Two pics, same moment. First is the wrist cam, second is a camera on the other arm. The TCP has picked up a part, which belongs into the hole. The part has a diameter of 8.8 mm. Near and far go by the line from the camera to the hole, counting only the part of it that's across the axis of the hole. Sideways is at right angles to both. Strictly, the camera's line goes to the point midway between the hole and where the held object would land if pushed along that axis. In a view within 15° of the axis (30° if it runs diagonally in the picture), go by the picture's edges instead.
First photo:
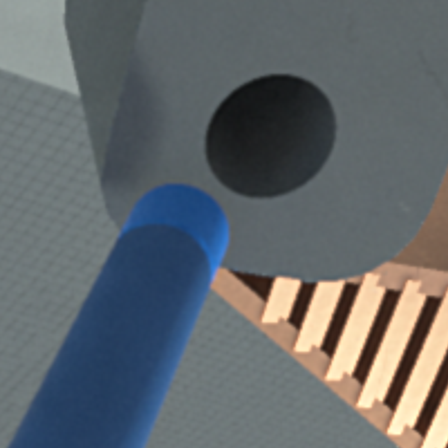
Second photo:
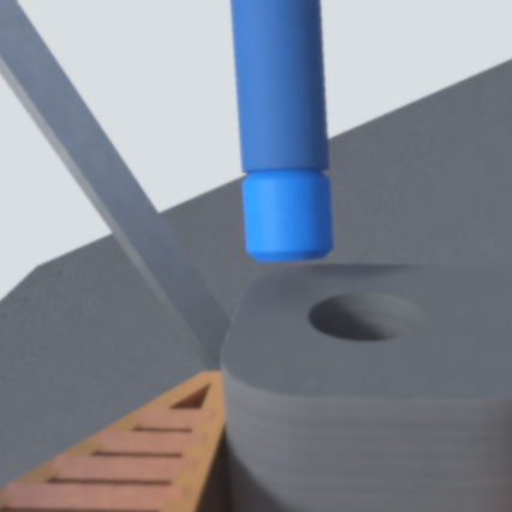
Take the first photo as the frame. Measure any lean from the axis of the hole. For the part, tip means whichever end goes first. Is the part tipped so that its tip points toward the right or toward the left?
Its tip points toward the right.

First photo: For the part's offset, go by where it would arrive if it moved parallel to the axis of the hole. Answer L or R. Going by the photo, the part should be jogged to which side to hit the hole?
R

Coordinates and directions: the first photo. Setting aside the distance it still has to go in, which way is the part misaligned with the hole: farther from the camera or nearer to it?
Farther

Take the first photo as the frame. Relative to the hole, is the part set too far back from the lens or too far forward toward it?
Too far back from the lens, 2.9 mm.
